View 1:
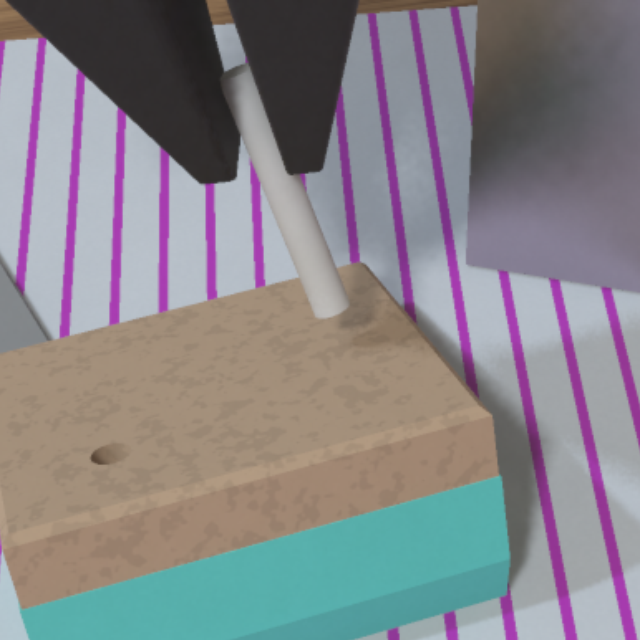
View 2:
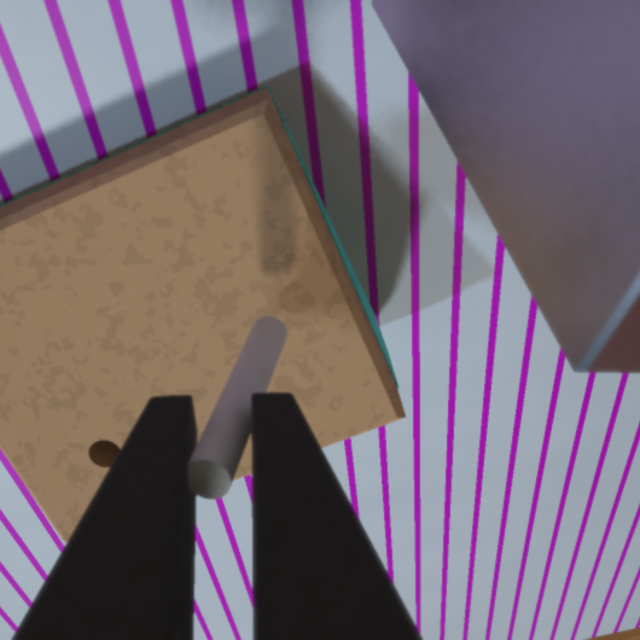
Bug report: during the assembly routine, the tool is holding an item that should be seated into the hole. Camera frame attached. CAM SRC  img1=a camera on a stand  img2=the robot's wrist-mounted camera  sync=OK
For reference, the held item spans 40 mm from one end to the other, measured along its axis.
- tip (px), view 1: (332, 308)
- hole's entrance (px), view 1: (110, 453)
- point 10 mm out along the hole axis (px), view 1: (95, 394)
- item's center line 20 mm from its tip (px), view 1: (285, 193)
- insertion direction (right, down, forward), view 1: [0.16, 0.84, 0.53]
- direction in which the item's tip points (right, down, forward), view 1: [0.36, 0.81, 0.47]
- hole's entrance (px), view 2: (105, 453)
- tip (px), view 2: (269, 332)
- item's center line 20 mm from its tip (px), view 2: (242, 396)
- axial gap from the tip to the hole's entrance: 7.1 mm
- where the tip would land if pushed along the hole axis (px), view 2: (268, 313)
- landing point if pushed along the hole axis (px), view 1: (339, 349)

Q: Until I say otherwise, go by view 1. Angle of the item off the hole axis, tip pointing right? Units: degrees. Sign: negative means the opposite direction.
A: 12

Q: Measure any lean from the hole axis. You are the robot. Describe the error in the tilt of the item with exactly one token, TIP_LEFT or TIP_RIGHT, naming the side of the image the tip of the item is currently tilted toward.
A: TIP_RIGHT

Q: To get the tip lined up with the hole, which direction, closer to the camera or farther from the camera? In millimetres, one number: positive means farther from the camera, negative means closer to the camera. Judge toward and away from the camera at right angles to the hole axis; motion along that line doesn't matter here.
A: -18.6

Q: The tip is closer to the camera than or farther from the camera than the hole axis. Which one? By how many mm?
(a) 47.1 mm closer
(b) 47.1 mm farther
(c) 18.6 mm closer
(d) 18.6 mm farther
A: d

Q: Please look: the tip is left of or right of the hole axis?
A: right

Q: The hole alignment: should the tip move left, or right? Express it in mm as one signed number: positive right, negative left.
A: -37.4

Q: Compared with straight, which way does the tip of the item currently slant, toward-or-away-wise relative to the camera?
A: Toward the camera

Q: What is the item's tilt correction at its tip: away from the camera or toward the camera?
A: The tip needs 3° away from the camera.

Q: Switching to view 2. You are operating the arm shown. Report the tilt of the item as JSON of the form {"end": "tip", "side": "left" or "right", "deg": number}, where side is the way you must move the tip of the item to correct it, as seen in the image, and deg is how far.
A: {"end": "tip", "side": "left", "deg": 12}

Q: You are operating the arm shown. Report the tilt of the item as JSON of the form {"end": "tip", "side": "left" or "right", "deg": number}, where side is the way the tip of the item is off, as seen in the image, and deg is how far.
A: {"end": "tip", "side": "right", "deg": 12}
